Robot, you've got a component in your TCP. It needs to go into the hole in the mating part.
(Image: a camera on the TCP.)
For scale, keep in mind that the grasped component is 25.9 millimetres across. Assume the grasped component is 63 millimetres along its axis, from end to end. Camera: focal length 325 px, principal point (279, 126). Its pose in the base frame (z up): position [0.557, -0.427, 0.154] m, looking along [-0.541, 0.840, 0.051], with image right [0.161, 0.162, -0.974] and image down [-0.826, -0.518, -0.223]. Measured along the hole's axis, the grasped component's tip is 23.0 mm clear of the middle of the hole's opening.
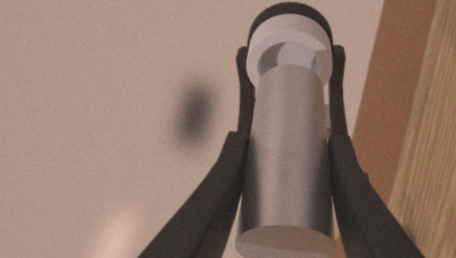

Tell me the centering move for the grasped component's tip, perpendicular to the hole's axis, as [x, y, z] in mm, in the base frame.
[-6.0, 1.4, 0.2]

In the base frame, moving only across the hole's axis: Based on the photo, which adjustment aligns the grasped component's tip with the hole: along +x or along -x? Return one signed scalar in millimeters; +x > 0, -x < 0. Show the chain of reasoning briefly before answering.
Move right ≈ -0.9 mm, along [0.14, 0.12, -0.98]
Move farther from the camera ≈ 6.1 mm, along [-0.96, 0.24, -0.11]
x: -0.9 × 0.14 + 6.1 × -0.96 = -6.0 mm
Answer: -6.0

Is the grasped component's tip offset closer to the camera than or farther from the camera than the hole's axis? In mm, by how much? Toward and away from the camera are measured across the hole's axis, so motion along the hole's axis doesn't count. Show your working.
Tip at (290, 91), hole at (289, 69)
Gap along the axis ≈ 23.0 mm
Pushed straight in, it lands at (291, 58)
Its miss has a component of 11.3 px closer to the camera
Scale that way ≈ 1.86 px/mm
Offset = 11.3 / 1.86 = 6.1 mm
Answer: Closer, 6.1 mm

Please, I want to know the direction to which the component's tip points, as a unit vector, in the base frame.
[0.22, 0.96, 0.15]

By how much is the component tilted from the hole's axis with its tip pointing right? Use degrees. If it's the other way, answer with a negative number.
0

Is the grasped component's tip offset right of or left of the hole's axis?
Right
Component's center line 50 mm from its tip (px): (286, 204)
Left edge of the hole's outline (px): (259, 68)
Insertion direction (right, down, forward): [0.05, -0.72, 0.69]
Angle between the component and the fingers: 19°
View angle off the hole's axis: 36°
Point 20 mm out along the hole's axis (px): (287, 98)
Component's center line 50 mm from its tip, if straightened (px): (286, 204)
